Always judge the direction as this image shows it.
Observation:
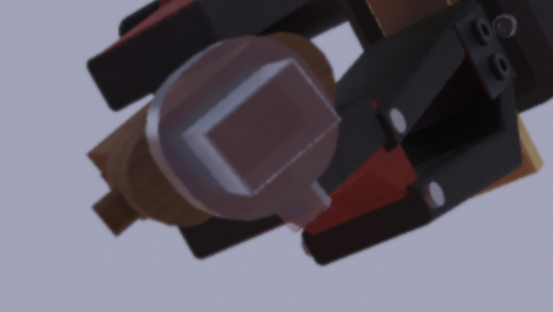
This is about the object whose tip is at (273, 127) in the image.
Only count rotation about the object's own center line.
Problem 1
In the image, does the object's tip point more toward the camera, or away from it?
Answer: Toward
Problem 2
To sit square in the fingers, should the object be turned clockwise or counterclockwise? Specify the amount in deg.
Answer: Clockwise, 10 degrees
